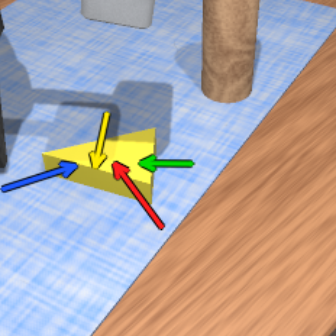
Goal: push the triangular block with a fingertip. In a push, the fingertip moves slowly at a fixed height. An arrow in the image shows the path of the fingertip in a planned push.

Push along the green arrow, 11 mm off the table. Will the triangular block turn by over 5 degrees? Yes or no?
No
